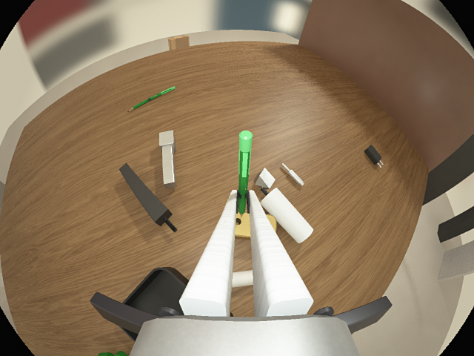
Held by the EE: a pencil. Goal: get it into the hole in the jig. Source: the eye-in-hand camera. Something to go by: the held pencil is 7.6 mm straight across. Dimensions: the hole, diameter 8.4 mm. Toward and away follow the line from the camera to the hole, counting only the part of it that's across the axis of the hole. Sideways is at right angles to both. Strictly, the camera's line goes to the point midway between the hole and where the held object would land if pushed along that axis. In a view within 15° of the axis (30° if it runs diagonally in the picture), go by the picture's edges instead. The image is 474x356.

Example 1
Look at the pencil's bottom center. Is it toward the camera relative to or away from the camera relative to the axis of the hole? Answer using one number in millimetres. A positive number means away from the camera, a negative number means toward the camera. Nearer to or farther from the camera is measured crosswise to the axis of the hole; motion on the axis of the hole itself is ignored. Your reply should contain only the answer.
7

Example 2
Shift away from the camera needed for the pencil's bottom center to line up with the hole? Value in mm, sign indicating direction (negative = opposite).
-7

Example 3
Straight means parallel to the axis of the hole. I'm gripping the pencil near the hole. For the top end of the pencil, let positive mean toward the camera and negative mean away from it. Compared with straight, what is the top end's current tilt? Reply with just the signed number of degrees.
-2

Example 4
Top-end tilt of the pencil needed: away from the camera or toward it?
The top end needs tilting 2° toward the camera.
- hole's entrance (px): (237, 221)
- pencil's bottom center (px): (241, 216)
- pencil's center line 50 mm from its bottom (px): (242, 197)
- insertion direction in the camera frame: [-0.11, 0.47, 0.87]
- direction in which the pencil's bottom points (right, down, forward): [0.00, 0.56, 0.83]

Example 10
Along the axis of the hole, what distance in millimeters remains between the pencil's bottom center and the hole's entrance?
Unclear from this far: about 0 to 7 mm. A closer look would help.
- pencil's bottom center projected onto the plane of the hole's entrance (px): (241, 216)
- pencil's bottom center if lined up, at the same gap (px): (237, 221)
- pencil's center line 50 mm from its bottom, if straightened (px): (248, 202)
